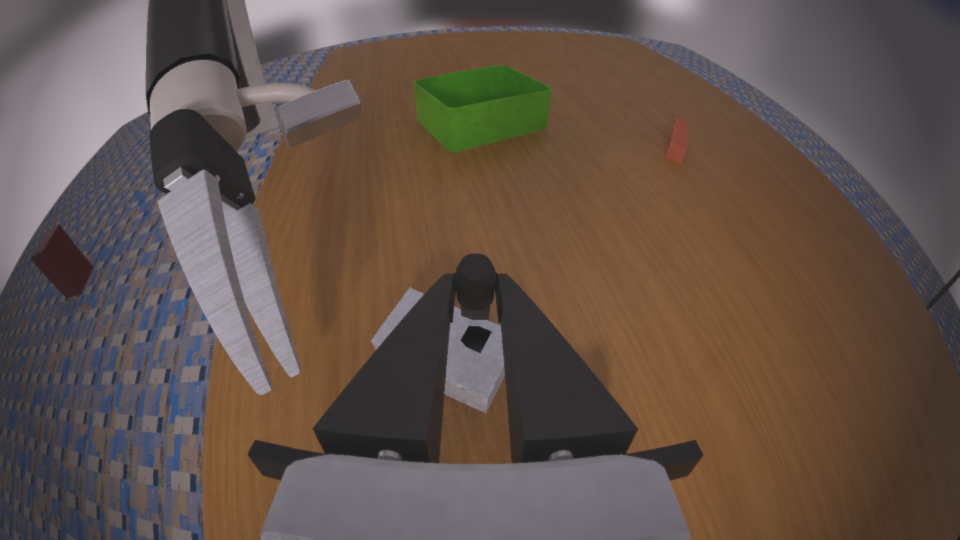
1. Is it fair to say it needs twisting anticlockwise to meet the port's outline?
No
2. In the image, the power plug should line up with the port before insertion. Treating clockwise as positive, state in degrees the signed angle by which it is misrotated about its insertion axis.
-26°
